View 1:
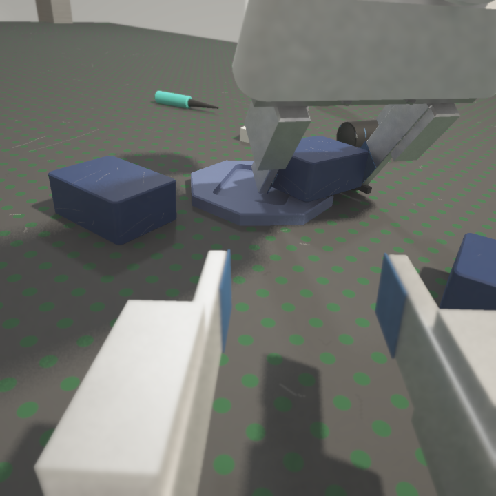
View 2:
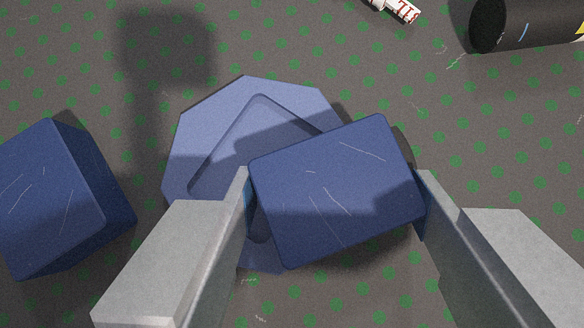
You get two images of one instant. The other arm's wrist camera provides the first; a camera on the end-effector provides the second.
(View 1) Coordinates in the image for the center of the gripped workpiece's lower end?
(310, 183)
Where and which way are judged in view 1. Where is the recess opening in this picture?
(258, 182)
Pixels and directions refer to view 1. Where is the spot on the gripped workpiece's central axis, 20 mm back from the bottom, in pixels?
(316, 152)
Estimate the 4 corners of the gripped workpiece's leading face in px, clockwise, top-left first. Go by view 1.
(258, 180), (314, 168), (361, 186), (306, 202)
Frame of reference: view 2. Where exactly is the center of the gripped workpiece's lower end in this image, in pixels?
(328, 193)
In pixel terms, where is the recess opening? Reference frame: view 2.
(259, 165)
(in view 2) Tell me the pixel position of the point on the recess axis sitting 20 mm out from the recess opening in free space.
(251, 157)
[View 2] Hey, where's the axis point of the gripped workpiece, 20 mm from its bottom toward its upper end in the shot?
(335, 188)
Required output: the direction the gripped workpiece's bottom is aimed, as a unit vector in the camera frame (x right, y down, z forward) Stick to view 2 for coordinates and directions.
[0.01, 0.19, 0.98]
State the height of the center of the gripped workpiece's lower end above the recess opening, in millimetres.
1.9 mm
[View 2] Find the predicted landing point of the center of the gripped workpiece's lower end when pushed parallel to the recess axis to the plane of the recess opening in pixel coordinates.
(328, 193)
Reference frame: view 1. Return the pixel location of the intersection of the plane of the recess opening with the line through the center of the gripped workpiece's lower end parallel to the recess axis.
(310, 186)
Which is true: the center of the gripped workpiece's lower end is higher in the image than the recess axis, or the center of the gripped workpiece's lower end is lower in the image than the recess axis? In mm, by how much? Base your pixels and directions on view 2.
Lower, 12.6 mm
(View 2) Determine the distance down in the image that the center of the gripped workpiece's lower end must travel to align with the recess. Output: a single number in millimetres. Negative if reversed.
-12.6
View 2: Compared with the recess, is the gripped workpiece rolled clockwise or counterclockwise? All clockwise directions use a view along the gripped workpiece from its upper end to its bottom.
Clockwise
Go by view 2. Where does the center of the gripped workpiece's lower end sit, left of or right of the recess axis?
Right
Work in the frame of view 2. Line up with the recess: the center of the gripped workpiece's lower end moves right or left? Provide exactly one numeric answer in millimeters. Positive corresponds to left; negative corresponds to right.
30.4
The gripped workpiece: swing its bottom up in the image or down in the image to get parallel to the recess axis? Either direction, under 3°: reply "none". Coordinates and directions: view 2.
none
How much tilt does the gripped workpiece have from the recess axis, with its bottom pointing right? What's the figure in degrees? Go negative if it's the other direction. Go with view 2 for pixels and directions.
-2
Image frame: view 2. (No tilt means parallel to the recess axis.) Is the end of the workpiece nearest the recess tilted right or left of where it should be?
left
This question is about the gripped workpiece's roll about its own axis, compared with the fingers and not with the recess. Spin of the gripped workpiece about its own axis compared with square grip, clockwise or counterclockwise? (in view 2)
Counterclockwise
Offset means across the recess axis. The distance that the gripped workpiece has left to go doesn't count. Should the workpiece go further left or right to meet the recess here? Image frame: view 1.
left
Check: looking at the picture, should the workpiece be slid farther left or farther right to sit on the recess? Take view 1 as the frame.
Farther left
